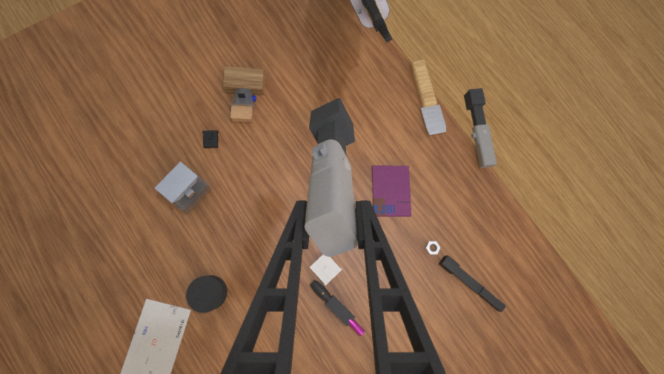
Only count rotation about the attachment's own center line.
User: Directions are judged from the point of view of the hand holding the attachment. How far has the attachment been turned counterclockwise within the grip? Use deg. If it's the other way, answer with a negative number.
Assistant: +26
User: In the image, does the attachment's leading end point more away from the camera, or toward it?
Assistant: away
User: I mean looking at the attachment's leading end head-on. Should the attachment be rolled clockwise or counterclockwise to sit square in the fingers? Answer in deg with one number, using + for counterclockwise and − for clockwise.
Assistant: +26
